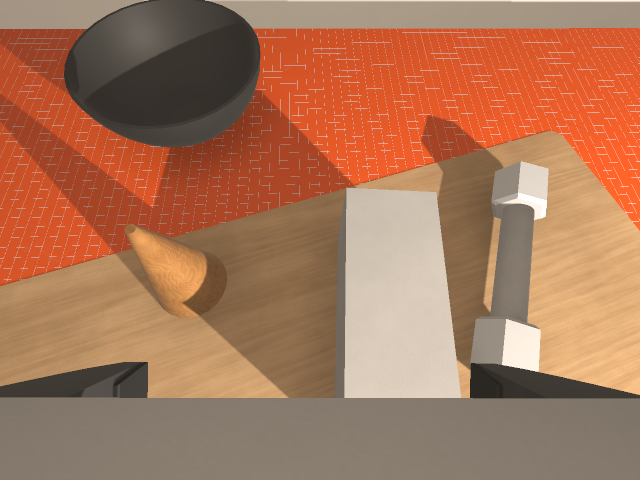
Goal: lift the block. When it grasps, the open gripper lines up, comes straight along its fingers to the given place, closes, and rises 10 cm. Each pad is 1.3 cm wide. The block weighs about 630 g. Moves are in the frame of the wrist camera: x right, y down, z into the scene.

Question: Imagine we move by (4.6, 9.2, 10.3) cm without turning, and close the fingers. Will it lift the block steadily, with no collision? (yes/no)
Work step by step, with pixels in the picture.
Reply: Open fingertips: (306, 457) and (467, 457)
Their height above the table: 1.8 cm
Way in: clear.
The fingers overlap it by 0.1 cm from their tips.
They meet a corner or a slope.
That's too steep for friction to hold.
Answer: no

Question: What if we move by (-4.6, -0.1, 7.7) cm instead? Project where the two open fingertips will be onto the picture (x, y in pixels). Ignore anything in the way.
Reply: (137, 320) and (324, 321)
